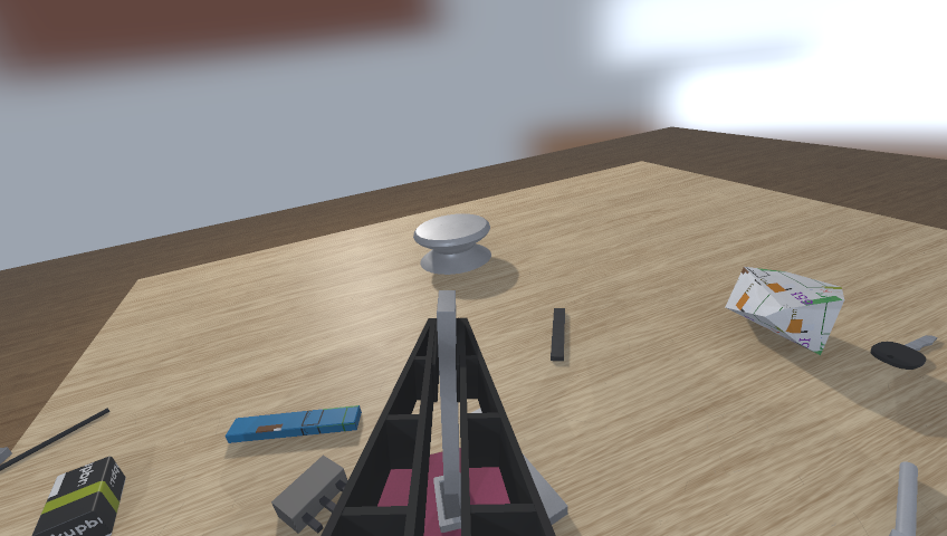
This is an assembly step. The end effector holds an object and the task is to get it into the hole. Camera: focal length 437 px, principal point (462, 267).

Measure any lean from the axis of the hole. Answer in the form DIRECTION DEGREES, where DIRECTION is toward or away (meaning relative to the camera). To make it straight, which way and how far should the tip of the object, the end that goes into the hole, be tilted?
away 2
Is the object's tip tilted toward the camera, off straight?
Yes.
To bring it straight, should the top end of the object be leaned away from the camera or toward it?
Lean it 2 degrees toward the camera.
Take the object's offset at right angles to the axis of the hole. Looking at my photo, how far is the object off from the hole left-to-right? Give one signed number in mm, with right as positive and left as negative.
+3 mm
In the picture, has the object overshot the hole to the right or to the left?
It has overshot to the right.
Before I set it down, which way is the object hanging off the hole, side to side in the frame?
Right
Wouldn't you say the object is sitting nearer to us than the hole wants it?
No
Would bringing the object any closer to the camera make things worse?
No
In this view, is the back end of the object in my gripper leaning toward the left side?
No
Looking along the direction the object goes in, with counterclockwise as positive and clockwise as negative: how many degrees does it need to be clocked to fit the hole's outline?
9°
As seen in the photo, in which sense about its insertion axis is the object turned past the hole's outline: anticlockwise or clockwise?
clockwise
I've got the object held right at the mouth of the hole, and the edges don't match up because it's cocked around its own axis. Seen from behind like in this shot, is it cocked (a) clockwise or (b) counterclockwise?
a
